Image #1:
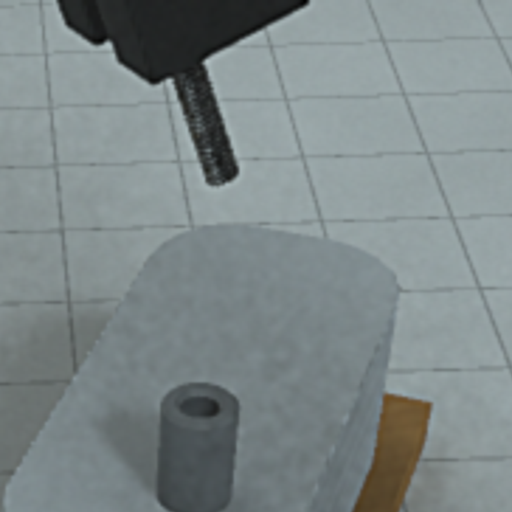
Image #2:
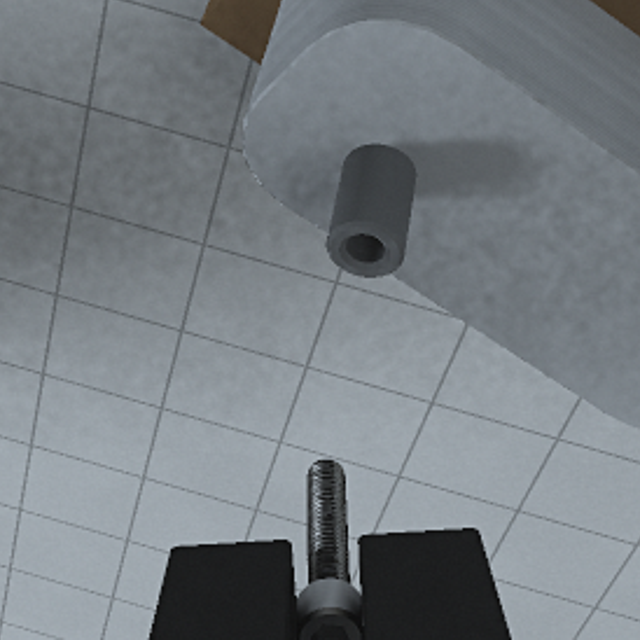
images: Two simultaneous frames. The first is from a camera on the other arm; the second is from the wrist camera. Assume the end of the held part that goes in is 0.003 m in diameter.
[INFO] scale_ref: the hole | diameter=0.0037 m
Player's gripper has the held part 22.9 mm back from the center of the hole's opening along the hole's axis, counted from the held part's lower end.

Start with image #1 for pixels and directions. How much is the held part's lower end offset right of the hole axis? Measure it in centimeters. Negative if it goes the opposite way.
0.0

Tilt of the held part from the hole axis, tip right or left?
Right

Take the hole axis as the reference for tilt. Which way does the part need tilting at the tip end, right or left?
Left

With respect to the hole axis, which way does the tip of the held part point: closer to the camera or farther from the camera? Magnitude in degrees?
Closer, 2 deg

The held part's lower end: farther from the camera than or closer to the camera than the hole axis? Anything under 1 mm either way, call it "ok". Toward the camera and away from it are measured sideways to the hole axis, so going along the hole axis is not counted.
ok
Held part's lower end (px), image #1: (223, 177)
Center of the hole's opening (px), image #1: (200, 402)
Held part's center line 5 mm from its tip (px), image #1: (205, 124)
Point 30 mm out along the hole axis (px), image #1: (224, 100)
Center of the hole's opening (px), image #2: (364, 252)
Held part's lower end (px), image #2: (326, 474)
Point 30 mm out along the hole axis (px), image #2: (309, 553)
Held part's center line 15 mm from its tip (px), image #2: (329, 618)
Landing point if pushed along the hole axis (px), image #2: (365, 256)
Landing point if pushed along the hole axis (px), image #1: (205, 401)

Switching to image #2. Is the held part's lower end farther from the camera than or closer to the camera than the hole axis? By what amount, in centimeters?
0.0 cm

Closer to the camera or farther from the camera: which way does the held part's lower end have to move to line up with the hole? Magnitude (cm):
0.0 cm
